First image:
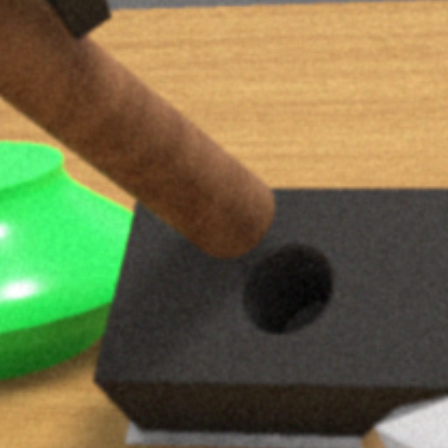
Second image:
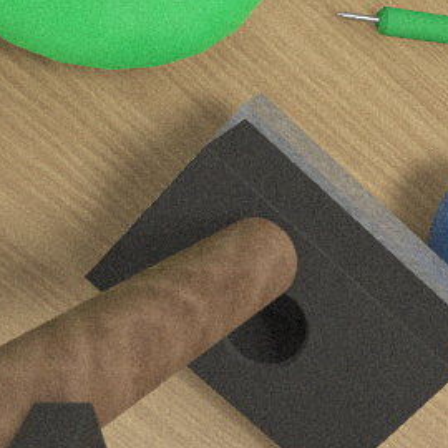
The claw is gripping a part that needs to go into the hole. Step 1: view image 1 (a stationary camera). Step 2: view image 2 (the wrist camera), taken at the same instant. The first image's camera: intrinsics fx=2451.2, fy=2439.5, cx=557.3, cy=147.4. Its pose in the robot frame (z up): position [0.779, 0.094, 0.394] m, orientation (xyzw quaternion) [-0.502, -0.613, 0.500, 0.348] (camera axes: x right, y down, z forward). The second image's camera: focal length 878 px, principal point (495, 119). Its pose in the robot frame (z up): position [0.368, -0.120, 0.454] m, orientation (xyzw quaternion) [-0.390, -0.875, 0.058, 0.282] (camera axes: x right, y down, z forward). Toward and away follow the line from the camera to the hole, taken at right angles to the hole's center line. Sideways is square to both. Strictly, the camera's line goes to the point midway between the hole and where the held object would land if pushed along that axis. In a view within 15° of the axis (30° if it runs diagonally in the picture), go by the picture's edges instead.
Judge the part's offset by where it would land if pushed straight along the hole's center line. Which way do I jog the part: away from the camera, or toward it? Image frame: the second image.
away
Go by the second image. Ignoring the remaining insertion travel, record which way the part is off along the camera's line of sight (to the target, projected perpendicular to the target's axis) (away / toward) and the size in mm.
Toward, 16.7 mm
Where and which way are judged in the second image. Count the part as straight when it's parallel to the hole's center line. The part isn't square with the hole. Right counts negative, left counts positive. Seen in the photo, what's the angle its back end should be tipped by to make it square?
-10°
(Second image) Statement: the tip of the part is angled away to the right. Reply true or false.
true
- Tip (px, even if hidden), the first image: (237, 218)
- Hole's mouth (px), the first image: (285, 289)
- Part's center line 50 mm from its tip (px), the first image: (110, 118)
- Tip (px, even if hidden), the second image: (260, 257)
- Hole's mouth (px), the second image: (264, 328)
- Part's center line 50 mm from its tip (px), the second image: (124, 342)
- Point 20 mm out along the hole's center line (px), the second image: (235, 369)
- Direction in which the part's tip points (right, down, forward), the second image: [0.23, -0.16, 0.96]
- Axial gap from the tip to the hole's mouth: 3.6 mm
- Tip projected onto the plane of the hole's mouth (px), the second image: (265, 251)
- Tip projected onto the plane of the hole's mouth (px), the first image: (242, 226)
